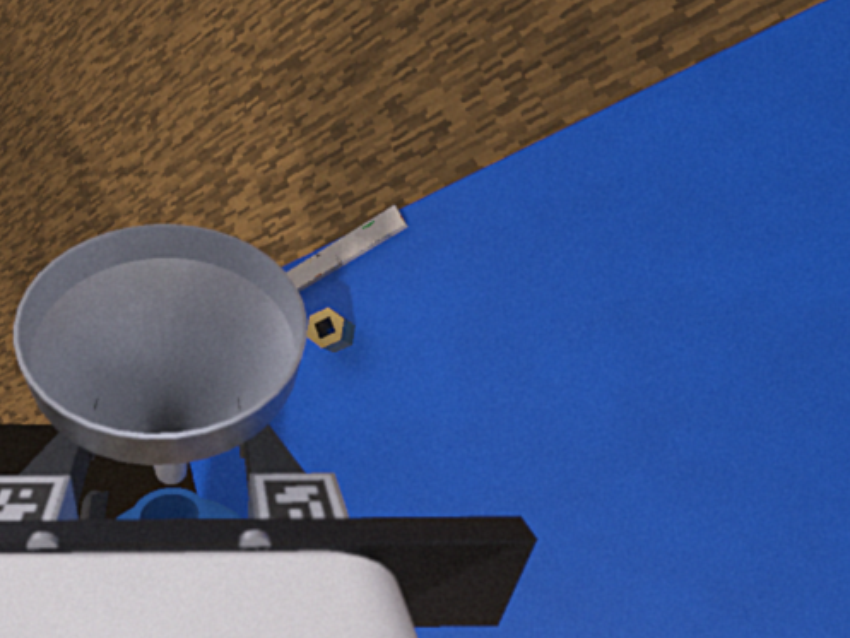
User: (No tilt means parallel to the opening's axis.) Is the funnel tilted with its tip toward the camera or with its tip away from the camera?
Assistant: It's tilted 23° with its tip away from the camera.
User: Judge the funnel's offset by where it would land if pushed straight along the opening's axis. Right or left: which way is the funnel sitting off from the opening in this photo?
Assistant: right
